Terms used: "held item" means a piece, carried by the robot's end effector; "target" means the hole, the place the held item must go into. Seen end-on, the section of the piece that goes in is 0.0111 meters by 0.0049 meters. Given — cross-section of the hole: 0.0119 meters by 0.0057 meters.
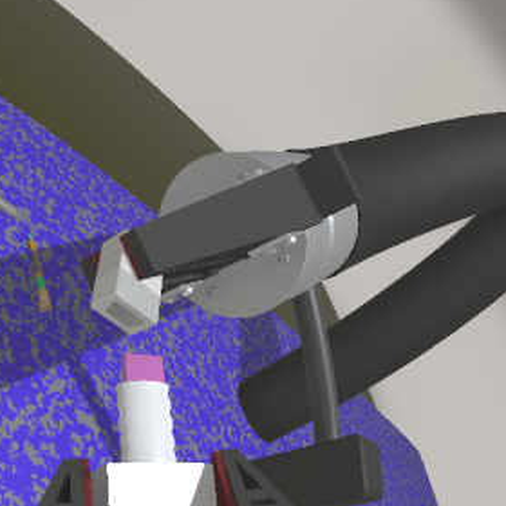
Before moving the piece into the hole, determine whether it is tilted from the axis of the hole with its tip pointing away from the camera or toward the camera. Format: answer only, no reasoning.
Toward

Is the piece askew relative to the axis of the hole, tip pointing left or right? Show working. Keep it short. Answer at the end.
Tip at (139, 358)
30 mm back along its center line: (149, 470)
If it were straight, that would be at (123, 463)
The difference has a component of 27.6 px right
At about 4.11 px/mm, that's 27.6 / 4.11 = 6.7 mm
Its tail end leans asin(6.7 / 30) = 13° that way, so its tip points left
=> Left

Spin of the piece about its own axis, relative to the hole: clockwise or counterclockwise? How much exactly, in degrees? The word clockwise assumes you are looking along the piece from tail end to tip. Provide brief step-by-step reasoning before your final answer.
Across its tip, its midline runs from (121, 356) to (157, 359)
Matched to the hole, that would run from (126, 353) to (152, 362)
So it's rolled about 23° counterclockwise
=> Counterclockwise, 23°

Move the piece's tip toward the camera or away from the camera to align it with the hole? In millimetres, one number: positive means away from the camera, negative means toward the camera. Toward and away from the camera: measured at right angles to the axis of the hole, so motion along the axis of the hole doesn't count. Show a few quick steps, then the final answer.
Tip at (139, 358), hole at (123, 315)
Gap along the axis ≈ 11.0 mm
Pushed straight in, it lands at (144, 324)
Its miss has a component of 5.3 px away from the camera
Scale that way ≈ 2.14 px/mm
Offset = 5.3 / 2.14 = 2.5 mm
=> -2.5
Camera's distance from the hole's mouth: 15.5 cm
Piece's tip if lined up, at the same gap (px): (118, 349)
